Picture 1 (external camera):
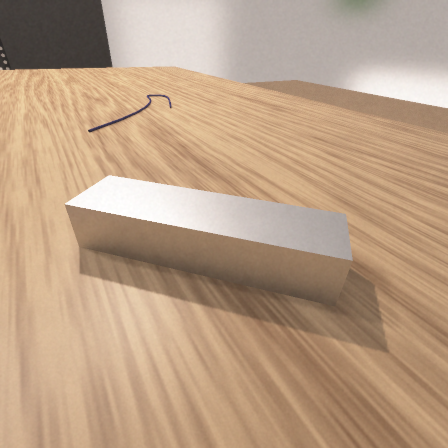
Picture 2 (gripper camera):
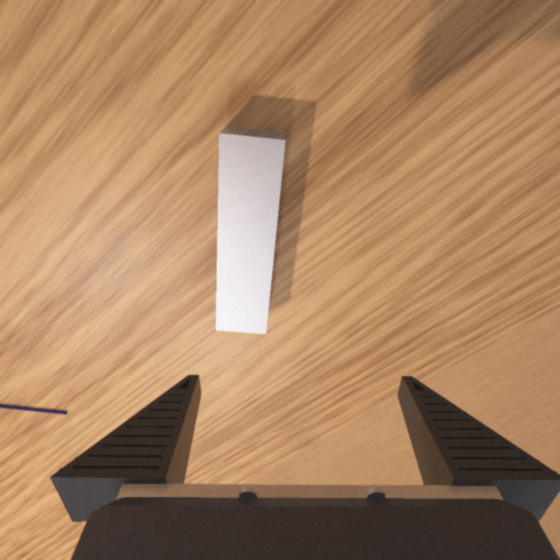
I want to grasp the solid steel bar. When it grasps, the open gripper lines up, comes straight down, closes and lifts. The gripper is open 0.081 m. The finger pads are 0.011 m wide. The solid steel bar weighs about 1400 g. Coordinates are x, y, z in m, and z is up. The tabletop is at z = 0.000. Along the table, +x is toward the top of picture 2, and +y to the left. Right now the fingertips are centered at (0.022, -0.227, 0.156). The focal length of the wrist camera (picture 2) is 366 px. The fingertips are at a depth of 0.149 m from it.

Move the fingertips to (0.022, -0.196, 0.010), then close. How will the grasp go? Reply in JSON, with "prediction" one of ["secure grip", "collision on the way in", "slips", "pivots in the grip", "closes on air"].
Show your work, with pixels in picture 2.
Open fingertips: (196, 239) and (303, 240)
Their height above the table: 0.010 m
Way in: clear.
The fingers overlap it by 0.020 m from their tips.
Width at the pads: 0.041 m
Once gripped, the pads press on it about 5° from head-on.
Weight: about 1400 g
Center of mass: (247, 239), 0.003 m horizontally from the middle of where it's gripped
The pads can hold that.
Answer: {"prediction": "secure grip"}
